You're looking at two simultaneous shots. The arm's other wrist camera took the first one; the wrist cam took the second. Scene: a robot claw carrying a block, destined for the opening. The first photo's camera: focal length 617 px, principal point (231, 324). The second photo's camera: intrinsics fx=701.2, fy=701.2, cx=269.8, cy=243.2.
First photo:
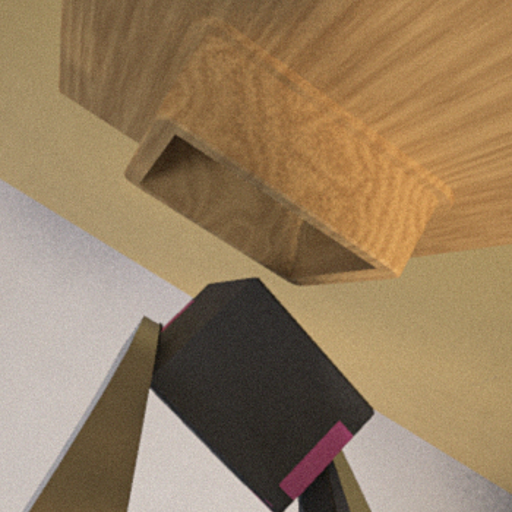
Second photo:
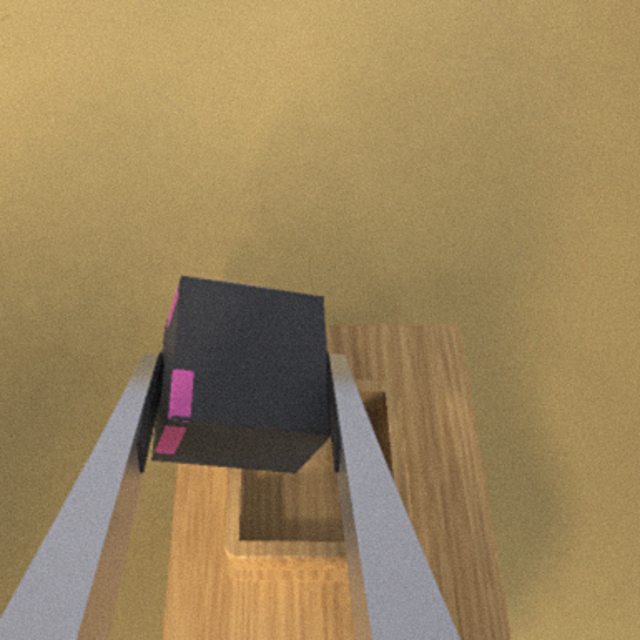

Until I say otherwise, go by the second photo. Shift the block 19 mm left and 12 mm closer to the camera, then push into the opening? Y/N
No. That move goes the wrong way. Tilt the block's back end 17 deg left, pivoting on its leading end. Move the block 19 mm right and 12 mm closer to the camera. Then push it straight in.
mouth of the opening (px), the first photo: (243, 221)
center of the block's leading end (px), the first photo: (285, 339)
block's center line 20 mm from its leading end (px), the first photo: (210, 415)
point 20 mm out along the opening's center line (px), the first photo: (185, 325)
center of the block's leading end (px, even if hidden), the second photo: (227, 399)
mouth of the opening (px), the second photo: (316, 461)
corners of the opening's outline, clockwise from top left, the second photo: (243, 391), (385, 391), (399, 541), (238, 541)
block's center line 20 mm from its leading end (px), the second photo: (248, 360)
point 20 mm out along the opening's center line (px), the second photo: (319, 430)
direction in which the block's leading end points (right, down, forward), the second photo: [-0.27, 0.57, 0.78]
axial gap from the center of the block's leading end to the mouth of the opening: 12 mm
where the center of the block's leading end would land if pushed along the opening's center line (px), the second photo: (231, 419)
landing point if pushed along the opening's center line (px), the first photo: (315, 284)
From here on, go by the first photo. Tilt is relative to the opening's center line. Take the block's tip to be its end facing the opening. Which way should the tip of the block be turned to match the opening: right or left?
Left
